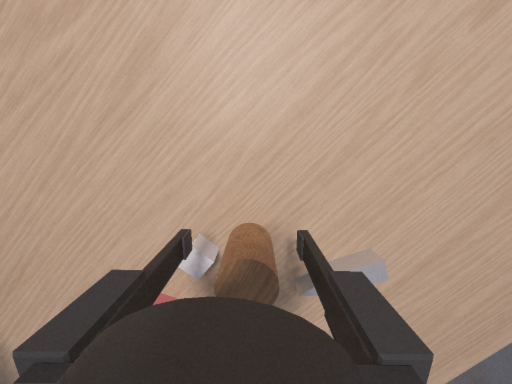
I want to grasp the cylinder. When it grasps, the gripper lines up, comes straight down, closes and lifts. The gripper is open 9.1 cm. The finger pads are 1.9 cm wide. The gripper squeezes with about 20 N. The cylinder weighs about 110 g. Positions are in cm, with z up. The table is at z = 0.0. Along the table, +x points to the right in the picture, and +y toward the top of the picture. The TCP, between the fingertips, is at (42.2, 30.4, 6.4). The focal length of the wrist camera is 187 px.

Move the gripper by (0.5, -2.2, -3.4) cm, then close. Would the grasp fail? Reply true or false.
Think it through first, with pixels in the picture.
Open fingertips: (208, 244) and (293, 244)
Their height above the table: 3.0 cm
Way in: clear.
The fingers overlap it by 4.8 cm from their tips.
Width at the pads: 5.3 cm
Once gripped, the pads press on it about 15° from head-on.
Weight: about 110 g
Center of mass: (248, 261), 1.6 cm horizontally from the middle of where it's gripped
The pads can hold that.
Answer: false

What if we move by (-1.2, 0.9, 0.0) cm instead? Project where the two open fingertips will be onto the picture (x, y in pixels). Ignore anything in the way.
(177, 229) and (283, 230)

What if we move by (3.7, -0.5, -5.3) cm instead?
(239, 222) and (318, 222)

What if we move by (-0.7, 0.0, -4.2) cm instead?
(198, 221) and (281, 221)

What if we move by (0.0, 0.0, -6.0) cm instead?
(209, 215) and (286, 216)
